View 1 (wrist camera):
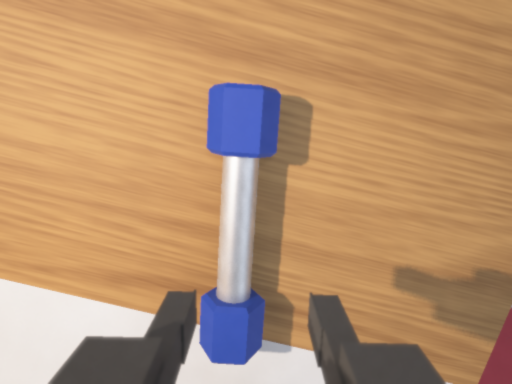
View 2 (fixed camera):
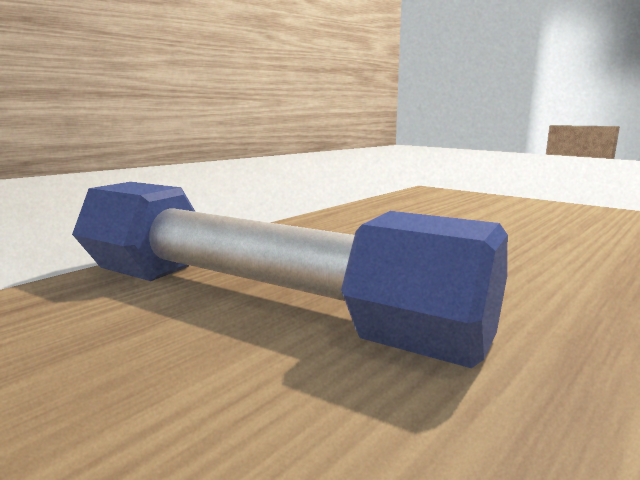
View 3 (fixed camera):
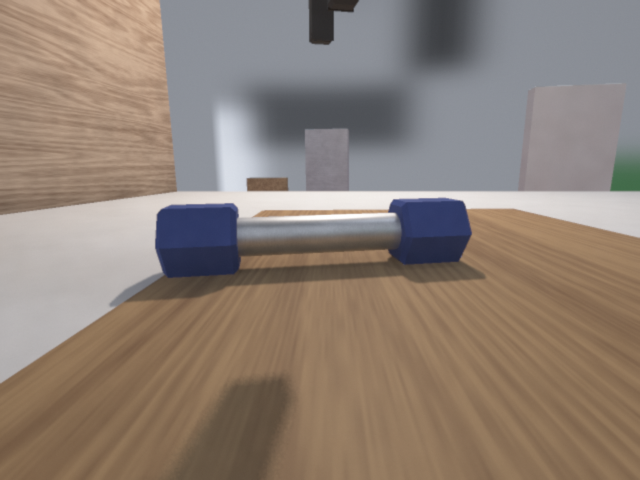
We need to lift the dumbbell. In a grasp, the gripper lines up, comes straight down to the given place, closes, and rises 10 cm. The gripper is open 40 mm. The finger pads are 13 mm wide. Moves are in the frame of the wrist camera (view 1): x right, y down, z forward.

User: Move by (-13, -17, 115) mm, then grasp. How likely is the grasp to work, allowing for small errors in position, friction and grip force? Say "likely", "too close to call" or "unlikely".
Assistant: too close to call
